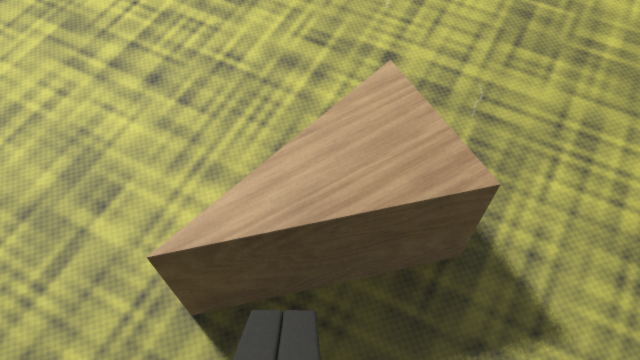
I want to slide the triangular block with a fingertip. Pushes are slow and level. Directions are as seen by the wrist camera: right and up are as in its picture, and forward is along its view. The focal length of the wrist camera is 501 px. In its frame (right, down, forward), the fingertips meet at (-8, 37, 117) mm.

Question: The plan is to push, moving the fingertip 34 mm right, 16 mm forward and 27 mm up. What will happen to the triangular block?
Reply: It slides, and turns counterclockwise by about 10° (seen from above).
